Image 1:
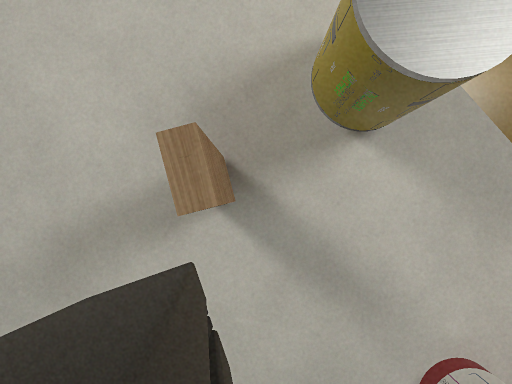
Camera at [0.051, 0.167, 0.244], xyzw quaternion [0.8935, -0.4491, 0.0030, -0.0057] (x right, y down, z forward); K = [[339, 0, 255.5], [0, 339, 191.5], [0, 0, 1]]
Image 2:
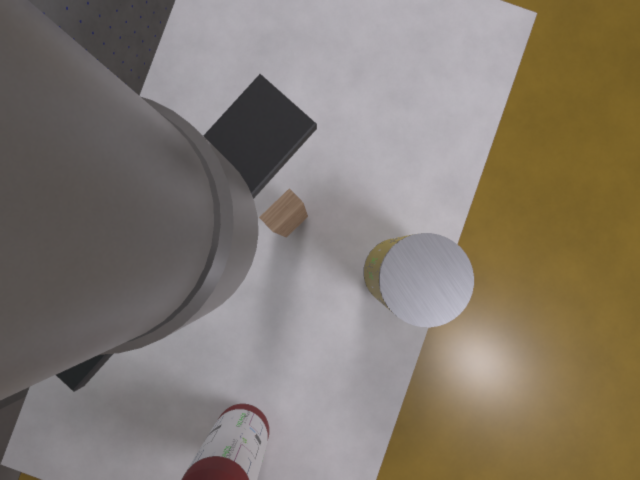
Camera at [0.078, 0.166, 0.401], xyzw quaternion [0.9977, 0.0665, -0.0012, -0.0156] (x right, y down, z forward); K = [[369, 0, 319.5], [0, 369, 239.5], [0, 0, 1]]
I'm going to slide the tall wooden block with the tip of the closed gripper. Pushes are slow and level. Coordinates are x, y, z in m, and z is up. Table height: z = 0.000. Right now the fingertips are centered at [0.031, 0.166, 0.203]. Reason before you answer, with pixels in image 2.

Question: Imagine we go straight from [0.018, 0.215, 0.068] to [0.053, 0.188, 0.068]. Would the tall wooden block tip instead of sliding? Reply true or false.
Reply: Center of mass: [287, 216]
Path: [261, 188] to [295, 223]
The push is 0.068 m up, and the edge of the base is 0.008 m past the center of mass.
Tipping takes table friction over about 0.1, and most tables have more.
Answer: true
